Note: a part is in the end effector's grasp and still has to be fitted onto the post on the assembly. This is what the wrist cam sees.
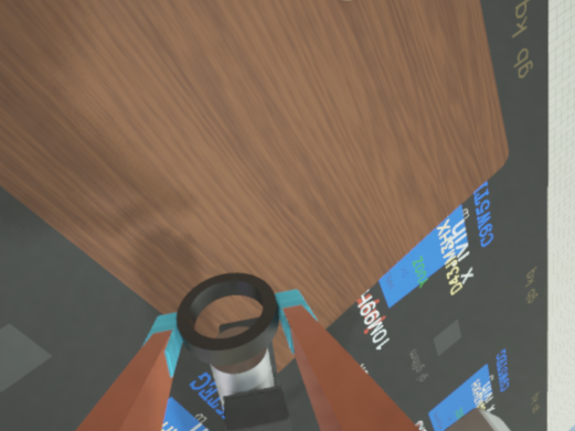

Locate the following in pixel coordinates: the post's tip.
[237, 348]

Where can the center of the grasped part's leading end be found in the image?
[230, 322]

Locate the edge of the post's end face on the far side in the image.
[232, 327]

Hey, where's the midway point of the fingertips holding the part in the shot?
[229, 312]

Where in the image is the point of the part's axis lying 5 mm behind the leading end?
[227, 312]

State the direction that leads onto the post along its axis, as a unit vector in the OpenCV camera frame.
[0.16, 0.87, 0.47]

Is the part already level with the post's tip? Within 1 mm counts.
no

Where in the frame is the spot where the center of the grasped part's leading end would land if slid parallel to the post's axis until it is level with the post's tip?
[235, 344]

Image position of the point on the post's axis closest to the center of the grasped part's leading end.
[232, 326]

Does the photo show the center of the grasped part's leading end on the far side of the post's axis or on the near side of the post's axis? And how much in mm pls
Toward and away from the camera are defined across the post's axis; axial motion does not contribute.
far side, 2.3 mm

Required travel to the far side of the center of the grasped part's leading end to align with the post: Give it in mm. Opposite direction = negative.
-2.3

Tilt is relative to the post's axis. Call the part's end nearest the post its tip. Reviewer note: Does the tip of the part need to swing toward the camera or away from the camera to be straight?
The tip needs to swing 4.9° toward the camera.
